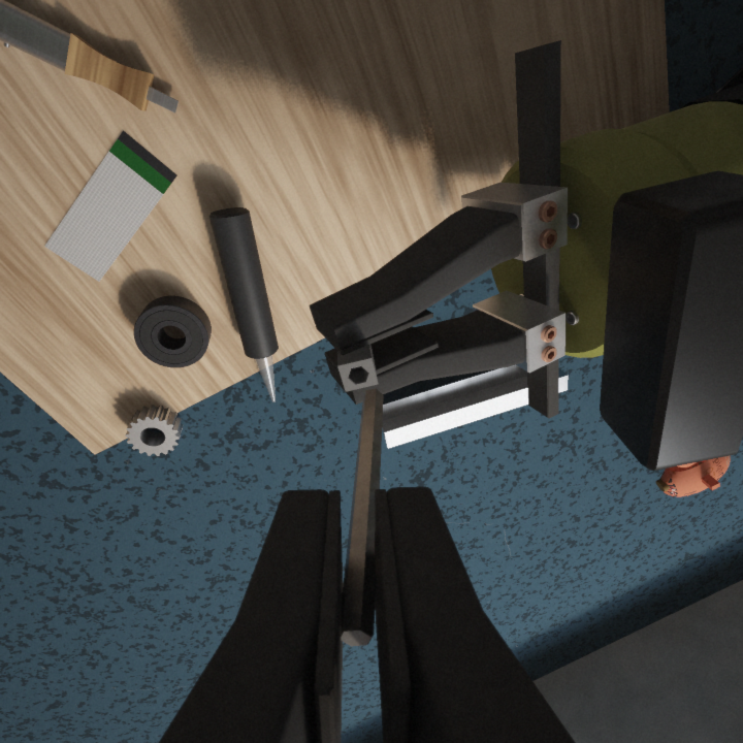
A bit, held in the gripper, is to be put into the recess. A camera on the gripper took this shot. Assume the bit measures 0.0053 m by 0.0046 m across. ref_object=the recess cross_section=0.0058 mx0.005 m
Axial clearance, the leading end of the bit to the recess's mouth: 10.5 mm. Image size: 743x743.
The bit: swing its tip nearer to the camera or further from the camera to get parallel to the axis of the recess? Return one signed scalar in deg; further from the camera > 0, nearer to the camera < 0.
0
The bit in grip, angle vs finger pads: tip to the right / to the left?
right
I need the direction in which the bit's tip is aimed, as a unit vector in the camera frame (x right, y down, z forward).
[0.04, -0.53, 0.85]
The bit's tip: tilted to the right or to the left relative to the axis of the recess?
right
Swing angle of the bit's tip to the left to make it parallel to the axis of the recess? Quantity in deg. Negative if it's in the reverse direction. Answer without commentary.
8
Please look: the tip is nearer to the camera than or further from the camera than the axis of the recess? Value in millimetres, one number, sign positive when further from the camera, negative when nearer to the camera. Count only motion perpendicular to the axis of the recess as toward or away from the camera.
0
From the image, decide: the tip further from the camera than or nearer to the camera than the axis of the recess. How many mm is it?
0 mm
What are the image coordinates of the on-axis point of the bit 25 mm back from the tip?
(368, 464)
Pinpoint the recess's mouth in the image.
(358, 375)
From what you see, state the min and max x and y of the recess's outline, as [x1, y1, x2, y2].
[348, 366, 368, 383]
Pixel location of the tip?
(373, 396)
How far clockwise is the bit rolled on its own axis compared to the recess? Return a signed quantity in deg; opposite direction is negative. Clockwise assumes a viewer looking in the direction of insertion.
-1
